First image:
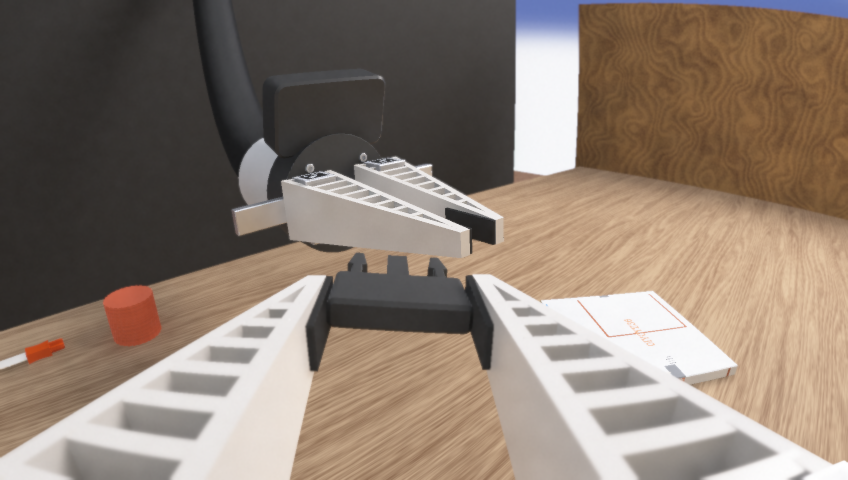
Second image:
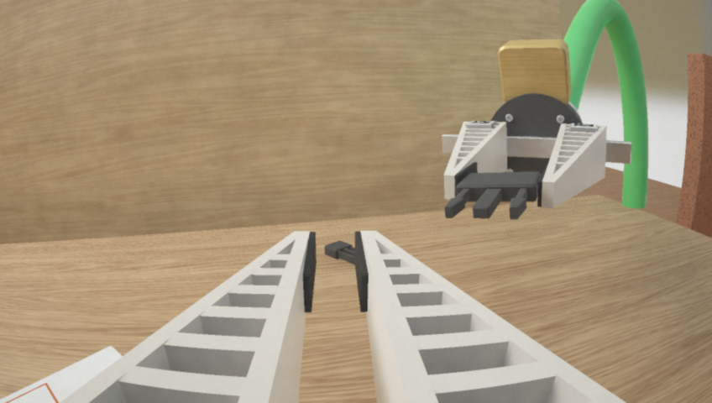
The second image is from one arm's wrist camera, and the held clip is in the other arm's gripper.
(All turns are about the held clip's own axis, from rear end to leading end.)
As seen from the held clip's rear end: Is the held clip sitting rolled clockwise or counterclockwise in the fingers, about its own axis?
Clockwise
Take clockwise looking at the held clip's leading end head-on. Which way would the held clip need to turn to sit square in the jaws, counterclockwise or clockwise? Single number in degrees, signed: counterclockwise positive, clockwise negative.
-4
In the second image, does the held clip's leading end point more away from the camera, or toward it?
Toward
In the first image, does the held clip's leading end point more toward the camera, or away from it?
Away
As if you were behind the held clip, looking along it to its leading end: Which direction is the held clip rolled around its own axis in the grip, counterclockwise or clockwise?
Clockwise
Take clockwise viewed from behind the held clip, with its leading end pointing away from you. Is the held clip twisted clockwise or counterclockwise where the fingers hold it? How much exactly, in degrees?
Clockwise, 4 deg
